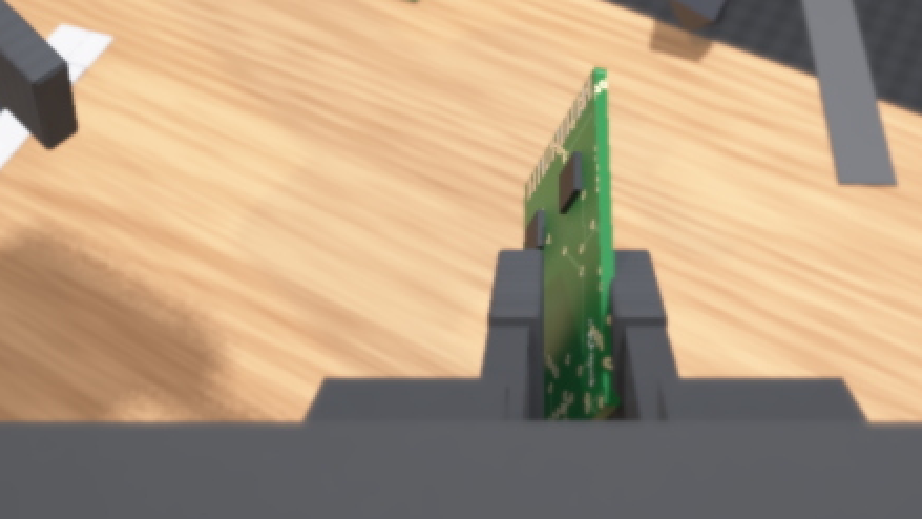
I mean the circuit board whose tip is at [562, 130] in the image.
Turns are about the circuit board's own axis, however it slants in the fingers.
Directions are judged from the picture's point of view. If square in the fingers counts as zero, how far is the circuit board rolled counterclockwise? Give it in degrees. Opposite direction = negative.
-19
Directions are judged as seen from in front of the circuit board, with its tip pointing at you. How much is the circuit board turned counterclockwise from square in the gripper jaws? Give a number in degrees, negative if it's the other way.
19
